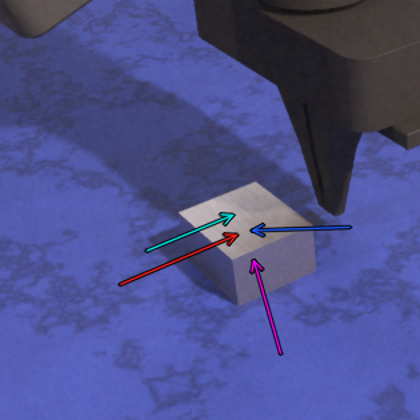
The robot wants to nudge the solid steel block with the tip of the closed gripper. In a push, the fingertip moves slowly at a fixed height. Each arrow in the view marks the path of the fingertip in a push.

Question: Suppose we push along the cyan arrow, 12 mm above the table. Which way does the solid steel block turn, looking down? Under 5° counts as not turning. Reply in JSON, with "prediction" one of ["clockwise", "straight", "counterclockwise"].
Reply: {"prediction": "clockwise"}
